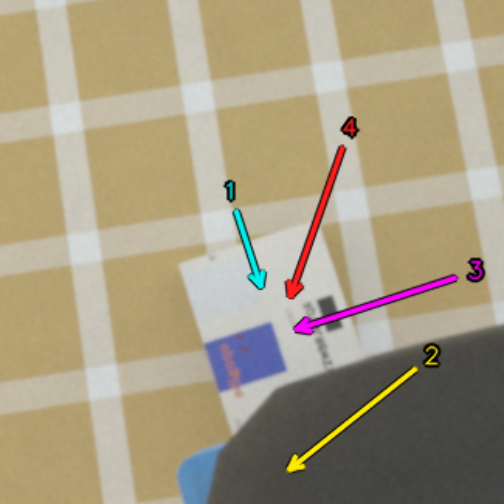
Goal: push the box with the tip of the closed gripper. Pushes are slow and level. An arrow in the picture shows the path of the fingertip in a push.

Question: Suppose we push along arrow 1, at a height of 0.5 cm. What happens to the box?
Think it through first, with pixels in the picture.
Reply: The push goes from (236, 211) to (260, 286).
In the picture, it goes mostly down.
The center of mass is at (278, 336).
The push's line passes through the center of mass.
Pushing down, through the center of mass, slides it with almost no turn.
Answer: It slides along with almost no turn.
